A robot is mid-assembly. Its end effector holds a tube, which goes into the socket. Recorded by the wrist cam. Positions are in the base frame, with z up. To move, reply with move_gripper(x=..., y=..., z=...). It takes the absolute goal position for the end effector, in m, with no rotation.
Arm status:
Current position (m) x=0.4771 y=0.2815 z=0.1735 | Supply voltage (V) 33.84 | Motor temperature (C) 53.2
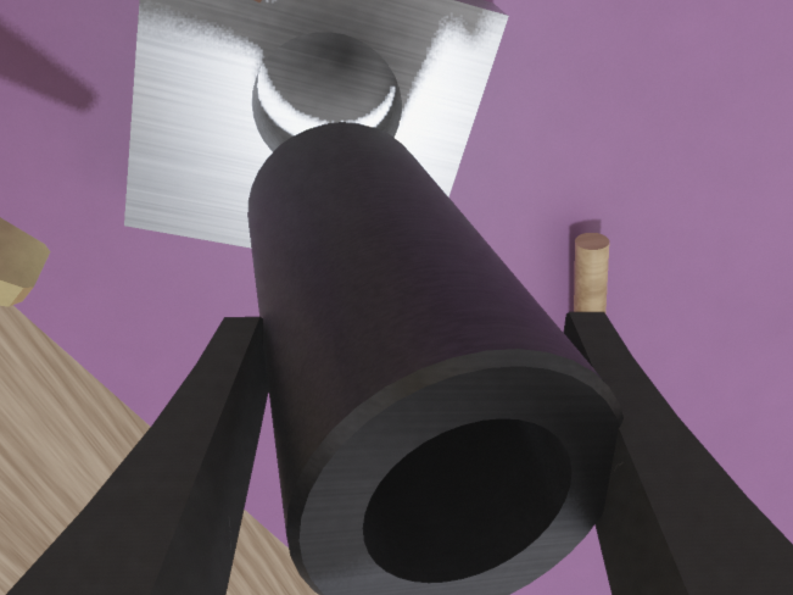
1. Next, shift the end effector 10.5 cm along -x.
move_gripper(x=0.3721, y=0.2815, z=0.1735)
